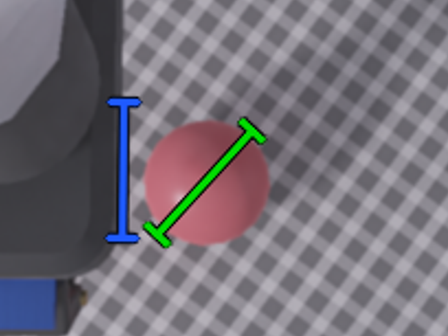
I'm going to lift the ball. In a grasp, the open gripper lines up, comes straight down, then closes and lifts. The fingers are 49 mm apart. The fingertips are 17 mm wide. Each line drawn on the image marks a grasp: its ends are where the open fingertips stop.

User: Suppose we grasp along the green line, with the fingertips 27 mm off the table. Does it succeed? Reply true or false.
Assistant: true
